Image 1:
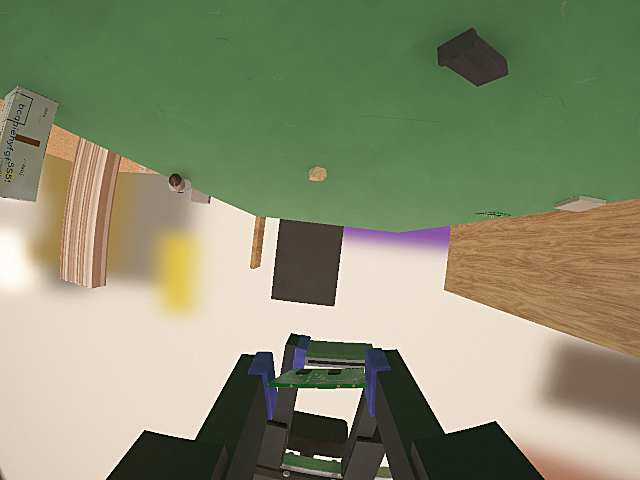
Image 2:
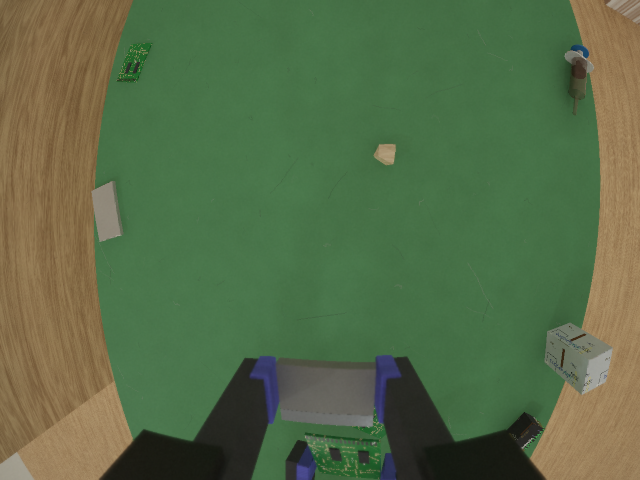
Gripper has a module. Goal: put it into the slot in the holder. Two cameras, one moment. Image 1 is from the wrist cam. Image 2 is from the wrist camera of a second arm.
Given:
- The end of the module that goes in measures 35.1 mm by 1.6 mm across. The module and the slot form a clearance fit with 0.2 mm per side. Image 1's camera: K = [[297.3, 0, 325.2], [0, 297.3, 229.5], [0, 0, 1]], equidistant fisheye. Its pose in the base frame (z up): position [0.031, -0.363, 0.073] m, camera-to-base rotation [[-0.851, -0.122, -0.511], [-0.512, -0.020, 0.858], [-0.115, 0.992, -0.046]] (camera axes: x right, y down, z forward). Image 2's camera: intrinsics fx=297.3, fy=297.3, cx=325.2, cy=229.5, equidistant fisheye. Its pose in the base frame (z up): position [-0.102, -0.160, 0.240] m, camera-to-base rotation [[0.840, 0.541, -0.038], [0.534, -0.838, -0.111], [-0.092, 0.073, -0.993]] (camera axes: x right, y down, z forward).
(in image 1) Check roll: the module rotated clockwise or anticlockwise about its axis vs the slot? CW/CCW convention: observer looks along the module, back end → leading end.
Anticlockwise

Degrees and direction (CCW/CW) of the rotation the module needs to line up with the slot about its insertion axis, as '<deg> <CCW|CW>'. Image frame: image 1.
6 CW

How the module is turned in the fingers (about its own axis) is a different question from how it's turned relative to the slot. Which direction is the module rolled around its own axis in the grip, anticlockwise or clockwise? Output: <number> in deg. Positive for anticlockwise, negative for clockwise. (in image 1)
-1

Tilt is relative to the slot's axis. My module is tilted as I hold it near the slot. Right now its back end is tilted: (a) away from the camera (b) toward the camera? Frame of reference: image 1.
b

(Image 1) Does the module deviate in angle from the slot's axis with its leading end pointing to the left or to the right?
Right
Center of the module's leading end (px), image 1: (328, 370)
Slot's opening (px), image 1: (340, 363)
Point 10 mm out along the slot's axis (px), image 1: (340, 370)
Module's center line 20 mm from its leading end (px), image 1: (324, 375)
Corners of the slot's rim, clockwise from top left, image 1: (308, 359), (373, 363), (373, 366), (308, 362)
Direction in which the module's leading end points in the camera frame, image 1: [0.10, 0.34, 0.94]
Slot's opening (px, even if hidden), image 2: (327, 420)
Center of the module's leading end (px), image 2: (341, 438)
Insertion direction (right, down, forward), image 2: [-0.03, -1.00, -0.09]
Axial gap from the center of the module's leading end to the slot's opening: 11 mm
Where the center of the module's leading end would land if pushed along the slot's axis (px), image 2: (341, 421)
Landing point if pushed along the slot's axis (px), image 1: (329, 362)

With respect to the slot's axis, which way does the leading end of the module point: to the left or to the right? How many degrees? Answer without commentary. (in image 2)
6° left

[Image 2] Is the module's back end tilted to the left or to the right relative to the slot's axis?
Right
